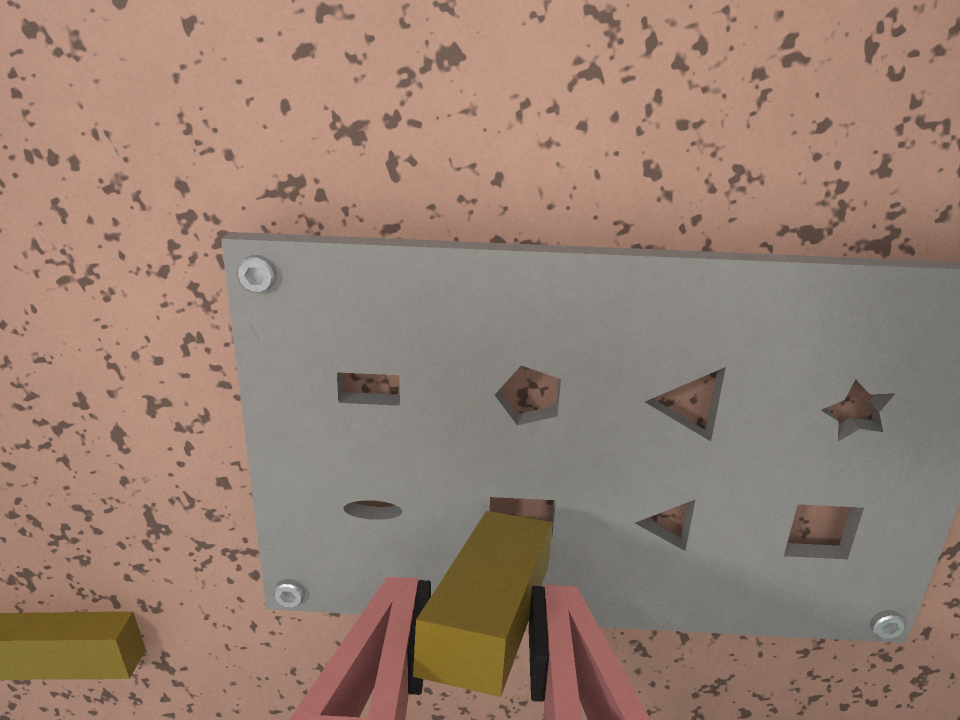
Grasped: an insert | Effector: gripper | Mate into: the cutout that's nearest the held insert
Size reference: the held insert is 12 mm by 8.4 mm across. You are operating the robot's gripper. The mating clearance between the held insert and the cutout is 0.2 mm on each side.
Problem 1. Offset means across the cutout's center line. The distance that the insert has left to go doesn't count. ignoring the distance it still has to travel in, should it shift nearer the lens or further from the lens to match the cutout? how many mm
further from the lens, 3.1 mm

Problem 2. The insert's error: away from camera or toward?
Toward the camera.

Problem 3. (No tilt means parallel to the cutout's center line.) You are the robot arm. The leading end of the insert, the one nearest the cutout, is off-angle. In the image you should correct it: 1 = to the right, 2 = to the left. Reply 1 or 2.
2

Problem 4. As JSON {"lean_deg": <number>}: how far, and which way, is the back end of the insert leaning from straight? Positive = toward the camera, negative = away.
{"lean_deg": 15}

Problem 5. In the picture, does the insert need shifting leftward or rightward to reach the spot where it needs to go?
It needs shifting rightward.

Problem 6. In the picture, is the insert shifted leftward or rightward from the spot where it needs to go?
It's shifted leftward.

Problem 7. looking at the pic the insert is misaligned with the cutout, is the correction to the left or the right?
to the right
